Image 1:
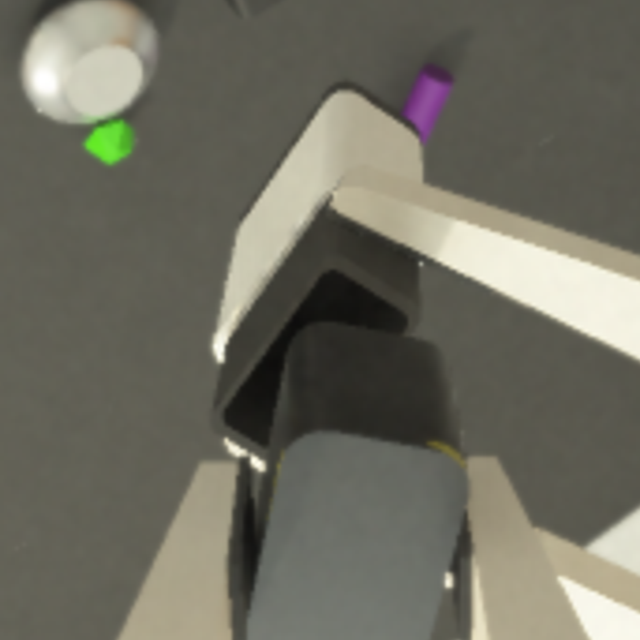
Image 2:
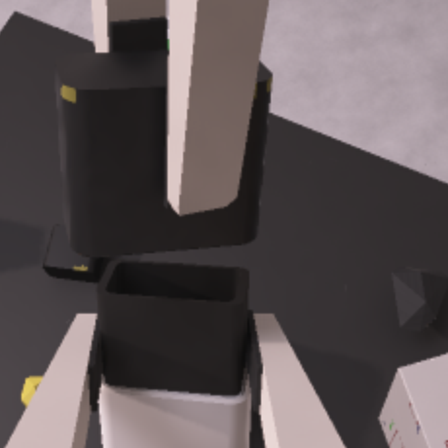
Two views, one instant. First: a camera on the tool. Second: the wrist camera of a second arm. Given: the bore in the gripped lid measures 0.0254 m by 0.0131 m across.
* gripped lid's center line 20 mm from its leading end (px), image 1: [348, 563]
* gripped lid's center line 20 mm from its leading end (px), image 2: [161, 96]
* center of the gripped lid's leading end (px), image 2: [159, 227]
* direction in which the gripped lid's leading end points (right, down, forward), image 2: [-0.03, 0.81, 0.59]
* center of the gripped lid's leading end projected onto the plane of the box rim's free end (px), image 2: [162, 296]
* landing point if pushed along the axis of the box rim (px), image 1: [348, 402]
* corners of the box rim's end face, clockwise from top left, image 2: [110, 258], [250, 268], [243, 305], [93, 294]
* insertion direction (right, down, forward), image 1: [0.01, -0.50, 0.87]
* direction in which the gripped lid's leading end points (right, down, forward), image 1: [-0.01, -0.47, 0.88]
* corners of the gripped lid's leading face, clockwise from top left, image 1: [295, 313], [458, 345], [393, 592], [243, 566]
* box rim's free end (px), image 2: [173, 280]
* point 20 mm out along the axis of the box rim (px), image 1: [306, 463]
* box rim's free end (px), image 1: [313, 370]
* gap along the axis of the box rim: 12.4 mm
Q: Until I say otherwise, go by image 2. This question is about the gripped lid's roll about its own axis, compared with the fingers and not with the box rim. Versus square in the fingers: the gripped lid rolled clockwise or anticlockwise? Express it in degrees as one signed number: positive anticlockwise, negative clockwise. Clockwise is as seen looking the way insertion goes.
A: -13
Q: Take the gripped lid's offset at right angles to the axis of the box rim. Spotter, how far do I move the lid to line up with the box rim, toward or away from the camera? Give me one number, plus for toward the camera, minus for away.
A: -4.9 mm
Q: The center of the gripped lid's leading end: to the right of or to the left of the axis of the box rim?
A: left
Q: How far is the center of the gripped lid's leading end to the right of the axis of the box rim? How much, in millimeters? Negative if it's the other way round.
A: -2.0
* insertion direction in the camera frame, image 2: [0.02, 0.81, 0.58]
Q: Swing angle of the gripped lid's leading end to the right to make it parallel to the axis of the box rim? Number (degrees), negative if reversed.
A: 2
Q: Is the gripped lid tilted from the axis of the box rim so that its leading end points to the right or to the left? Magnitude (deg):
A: left, 2 degrees
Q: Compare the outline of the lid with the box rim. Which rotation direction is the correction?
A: Clockwise
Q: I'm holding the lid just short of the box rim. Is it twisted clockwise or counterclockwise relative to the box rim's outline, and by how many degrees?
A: Counterclockwise, 22 degrees.
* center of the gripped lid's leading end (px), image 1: [346, 459]
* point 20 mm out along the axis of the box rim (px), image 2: [171, 166]
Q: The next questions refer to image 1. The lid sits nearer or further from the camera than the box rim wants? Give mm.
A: Further, 3.5 mm.
